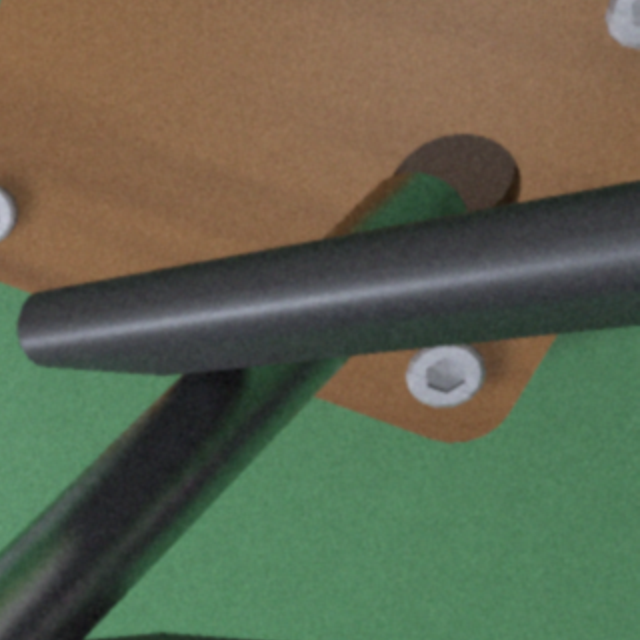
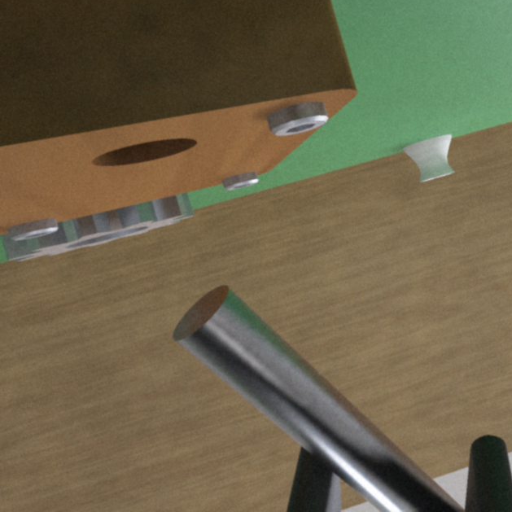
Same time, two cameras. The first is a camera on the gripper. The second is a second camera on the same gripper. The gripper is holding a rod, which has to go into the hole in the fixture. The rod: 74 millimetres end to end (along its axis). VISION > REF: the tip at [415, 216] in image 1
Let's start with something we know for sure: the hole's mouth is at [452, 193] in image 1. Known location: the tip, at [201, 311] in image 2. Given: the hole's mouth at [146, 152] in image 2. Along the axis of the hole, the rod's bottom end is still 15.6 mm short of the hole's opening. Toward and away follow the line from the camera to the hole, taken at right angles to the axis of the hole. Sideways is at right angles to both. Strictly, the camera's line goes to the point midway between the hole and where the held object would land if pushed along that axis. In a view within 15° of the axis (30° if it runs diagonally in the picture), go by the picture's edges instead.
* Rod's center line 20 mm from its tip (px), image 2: [330, 426]
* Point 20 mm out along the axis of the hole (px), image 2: [208, 361]
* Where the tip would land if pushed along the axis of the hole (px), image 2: [154, 155]
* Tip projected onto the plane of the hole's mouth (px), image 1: [421, 193]

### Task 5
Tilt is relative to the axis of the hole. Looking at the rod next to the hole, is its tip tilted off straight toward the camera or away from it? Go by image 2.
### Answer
Its tip is tilted off toward the camera.

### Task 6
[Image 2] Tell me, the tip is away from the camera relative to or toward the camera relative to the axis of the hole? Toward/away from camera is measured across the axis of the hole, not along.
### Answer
Away

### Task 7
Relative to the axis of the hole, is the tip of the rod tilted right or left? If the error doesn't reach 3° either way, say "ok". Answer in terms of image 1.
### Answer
Right

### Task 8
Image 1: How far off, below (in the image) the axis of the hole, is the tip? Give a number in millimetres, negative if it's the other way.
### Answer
0

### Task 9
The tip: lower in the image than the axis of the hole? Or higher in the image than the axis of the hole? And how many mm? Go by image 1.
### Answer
0 mm
